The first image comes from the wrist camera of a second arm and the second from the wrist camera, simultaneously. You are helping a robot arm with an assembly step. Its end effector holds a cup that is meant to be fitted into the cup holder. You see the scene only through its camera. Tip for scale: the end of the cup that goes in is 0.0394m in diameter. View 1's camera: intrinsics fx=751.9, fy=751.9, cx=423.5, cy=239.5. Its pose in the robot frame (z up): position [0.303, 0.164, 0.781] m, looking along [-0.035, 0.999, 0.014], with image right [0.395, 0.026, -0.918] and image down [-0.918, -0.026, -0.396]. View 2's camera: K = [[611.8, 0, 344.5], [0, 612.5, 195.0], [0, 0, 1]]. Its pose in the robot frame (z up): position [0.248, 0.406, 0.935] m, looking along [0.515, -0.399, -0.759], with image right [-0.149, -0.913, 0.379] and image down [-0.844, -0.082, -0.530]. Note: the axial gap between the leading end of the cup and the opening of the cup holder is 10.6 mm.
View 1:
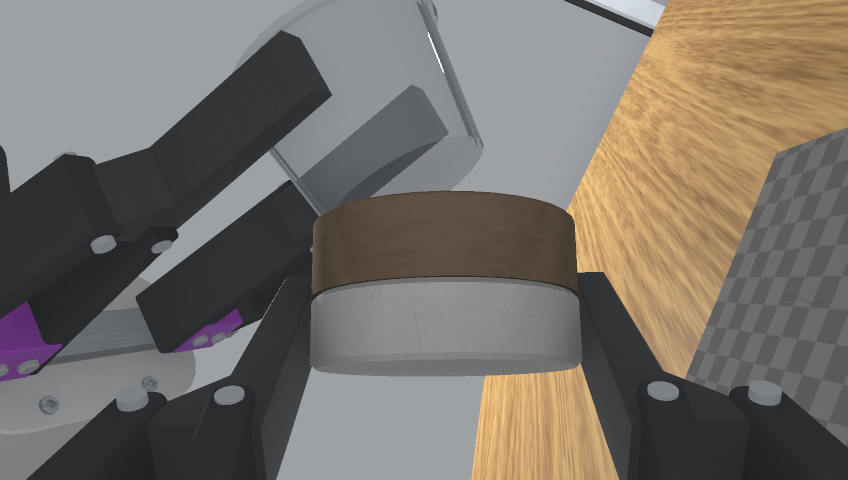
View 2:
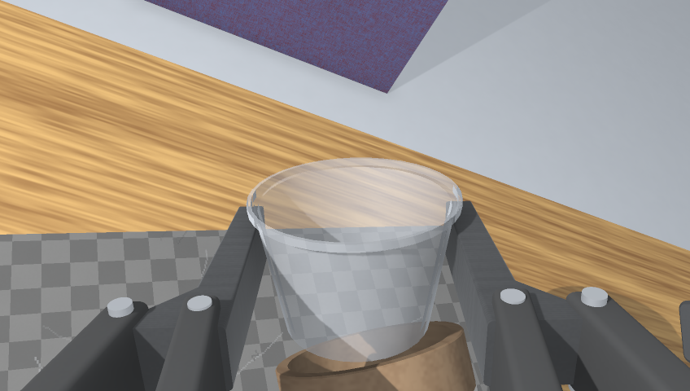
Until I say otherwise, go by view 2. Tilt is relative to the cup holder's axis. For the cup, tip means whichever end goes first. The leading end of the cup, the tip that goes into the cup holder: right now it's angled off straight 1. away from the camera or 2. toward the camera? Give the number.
1
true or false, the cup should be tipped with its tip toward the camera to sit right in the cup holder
true
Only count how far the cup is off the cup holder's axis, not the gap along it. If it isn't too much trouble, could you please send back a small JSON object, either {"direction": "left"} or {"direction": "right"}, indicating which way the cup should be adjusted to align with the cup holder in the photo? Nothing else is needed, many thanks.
{"direction": "right"}
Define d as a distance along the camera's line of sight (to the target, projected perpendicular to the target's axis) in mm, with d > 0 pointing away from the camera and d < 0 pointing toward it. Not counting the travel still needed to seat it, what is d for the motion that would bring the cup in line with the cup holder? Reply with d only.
9.3
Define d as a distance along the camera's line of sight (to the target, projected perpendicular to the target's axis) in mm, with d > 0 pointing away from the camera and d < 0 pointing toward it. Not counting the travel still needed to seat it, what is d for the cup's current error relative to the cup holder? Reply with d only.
-9.3
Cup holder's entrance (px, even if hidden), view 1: (443,228)
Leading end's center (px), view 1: (407,188)
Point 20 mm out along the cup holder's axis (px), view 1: (442,140)
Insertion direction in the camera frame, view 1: [0.01, 0.97, -0.23]
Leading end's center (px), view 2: (357,315)
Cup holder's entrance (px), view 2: (368,346)
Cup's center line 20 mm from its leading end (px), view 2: (355,251)
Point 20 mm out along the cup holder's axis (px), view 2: (353,278)
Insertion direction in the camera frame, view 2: [0.22, 0.97, -0.05]
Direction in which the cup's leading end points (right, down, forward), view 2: [0.03, 0.92, 0.40]
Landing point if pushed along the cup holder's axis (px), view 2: (365,353)
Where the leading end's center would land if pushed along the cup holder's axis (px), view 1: (407,234)
